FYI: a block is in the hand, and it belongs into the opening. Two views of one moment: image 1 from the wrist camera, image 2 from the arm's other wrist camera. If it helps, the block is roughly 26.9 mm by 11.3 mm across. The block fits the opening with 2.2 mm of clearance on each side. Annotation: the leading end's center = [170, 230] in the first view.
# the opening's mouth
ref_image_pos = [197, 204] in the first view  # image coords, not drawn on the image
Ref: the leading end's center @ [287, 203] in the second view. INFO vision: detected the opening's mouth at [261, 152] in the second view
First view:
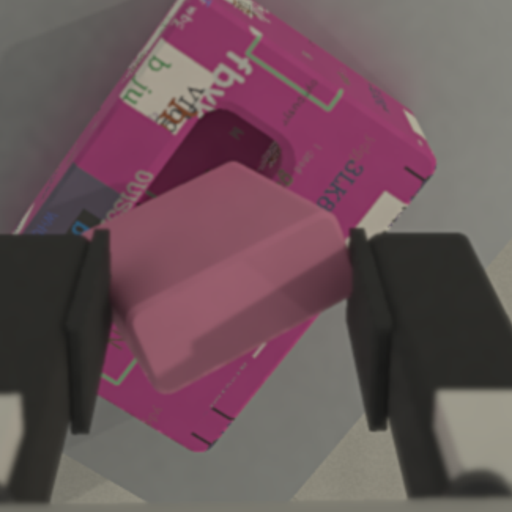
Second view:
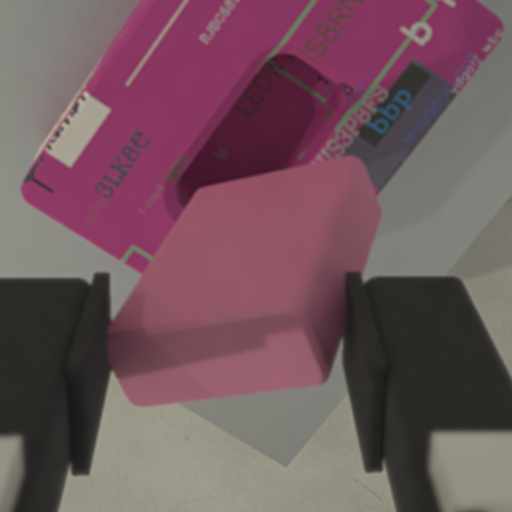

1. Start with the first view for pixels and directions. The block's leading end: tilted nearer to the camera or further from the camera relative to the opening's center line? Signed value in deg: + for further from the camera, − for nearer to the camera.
12.9

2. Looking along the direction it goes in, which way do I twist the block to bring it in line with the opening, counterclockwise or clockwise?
Twist it 33.7° counterclockwise.

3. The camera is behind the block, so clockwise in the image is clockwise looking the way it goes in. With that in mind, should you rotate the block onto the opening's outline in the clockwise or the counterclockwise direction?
Rotate it in the counterclockwise direction.

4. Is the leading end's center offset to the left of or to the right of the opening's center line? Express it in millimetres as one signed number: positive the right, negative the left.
-3.5

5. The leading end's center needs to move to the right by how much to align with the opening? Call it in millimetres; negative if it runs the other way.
3.5

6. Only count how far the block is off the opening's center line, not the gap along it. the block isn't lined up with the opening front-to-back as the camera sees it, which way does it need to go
back, away from the camera

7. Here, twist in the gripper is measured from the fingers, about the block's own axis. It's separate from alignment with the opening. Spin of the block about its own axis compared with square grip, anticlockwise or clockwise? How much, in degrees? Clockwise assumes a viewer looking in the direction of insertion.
22.7 degrees anticlockwise

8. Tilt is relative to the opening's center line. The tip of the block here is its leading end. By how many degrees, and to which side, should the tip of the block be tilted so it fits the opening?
16.4° to the right

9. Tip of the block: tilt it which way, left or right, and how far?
16.4° to the right

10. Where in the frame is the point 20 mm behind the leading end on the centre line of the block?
[208, 265]

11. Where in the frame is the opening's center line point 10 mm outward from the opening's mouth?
[194, 230]

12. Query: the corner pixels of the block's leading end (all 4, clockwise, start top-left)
[76, 240], [235, 162], [259, 221], [103, 300]

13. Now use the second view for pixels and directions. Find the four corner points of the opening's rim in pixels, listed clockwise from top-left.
[279, 45], [359, 101], [244, 252], [165, 201]

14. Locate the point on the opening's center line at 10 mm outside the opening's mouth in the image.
[264, 173]

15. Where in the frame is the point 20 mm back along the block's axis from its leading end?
[248, 282]

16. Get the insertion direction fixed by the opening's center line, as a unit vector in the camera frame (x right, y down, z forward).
[-0.05, -0.29, 0.96]

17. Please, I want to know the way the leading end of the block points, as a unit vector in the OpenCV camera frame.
[0.27, -0.44, 0.86]

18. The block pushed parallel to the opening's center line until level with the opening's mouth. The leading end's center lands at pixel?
[280, 167]

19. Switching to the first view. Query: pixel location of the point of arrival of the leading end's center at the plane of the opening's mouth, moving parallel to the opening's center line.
[177, 189]

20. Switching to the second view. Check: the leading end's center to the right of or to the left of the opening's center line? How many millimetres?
2.7 mm right

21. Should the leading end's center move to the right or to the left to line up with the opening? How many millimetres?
2.7 mm left
